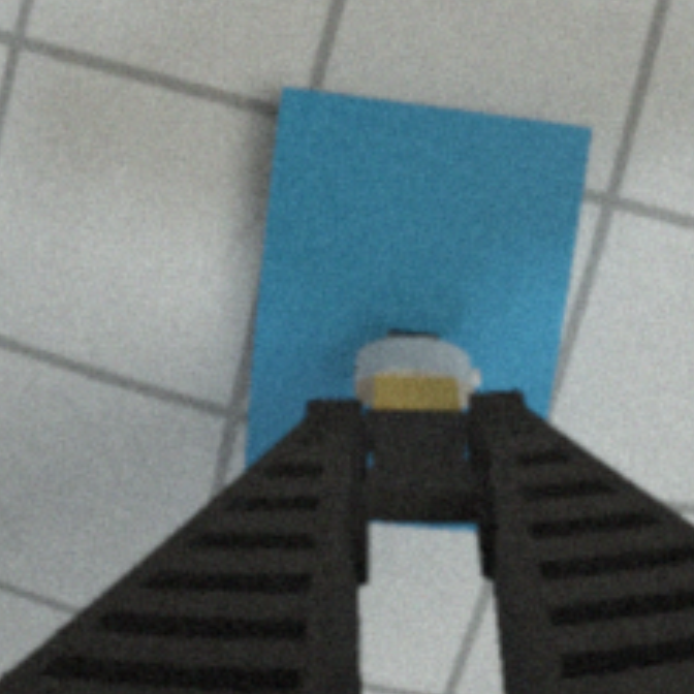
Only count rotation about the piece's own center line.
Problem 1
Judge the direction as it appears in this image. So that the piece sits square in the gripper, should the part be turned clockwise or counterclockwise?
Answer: counterclockwise
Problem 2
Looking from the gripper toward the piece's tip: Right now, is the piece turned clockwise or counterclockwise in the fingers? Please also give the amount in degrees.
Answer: clockwise, 6°
